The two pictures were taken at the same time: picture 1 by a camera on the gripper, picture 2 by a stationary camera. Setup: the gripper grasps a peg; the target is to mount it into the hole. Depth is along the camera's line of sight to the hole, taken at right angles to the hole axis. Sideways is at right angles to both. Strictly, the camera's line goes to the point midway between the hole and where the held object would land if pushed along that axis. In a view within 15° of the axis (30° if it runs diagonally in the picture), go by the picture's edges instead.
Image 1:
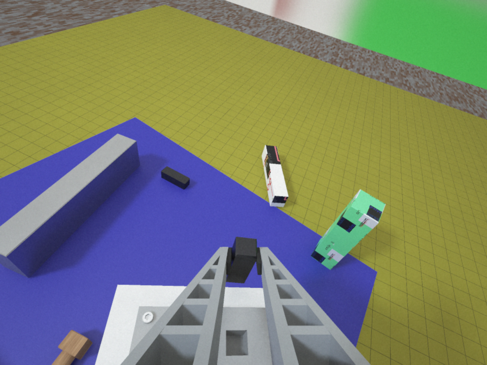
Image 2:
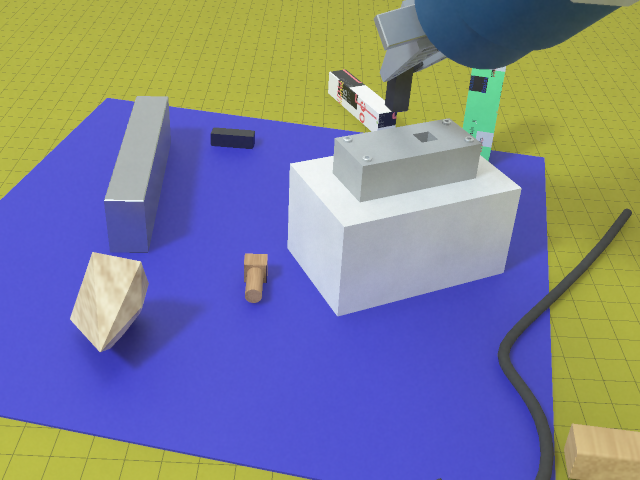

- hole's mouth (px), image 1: (236, 342)
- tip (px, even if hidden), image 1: (234, 274)
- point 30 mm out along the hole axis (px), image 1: (248, 327)
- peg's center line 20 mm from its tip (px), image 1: (241, 258)
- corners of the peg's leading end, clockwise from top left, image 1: (227, 265), (242, 267), (242, 282), (226, 281)
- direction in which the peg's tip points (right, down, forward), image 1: [-0.20, 0.66, 0.72]
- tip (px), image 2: (396, 108)
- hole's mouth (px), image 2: (425, 136)
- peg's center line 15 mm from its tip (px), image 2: (399, 85)
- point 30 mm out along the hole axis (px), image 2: (431, 89)
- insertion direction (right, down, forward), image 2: [-0.05, 0.83, 0.56]
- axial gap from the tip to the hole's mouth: 3 mm
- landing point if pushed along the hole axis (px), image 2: (395, 113)
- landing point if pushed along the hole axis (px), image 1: (234, 275)
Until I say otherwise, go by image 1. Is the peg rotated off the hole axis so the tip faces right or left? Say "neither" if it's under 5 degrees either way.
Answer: neither
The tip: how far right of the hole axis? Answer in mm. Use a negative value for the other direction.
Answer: -18
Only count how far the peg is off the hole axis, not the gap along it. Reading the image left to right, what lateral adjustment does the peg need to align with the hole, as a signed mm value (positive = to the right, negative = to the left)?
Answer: +18 mm
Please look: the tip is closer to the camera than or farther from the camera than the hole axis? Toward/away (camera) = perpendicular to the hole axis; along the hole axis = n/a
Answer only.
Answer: farther
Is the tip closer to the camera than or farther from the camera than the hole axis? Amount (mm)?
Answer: 29 mm farther
